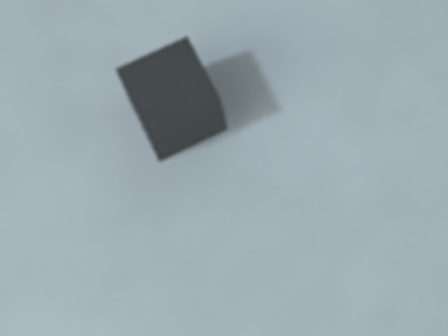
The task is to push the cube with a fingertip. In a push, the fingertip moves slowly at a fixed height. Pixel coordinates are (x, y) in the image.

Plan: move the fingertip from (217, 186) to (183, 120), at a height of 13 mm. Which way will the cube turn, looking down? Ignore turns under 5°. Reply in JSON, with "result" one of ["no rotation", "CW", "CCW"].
{"result": "no rotation"}
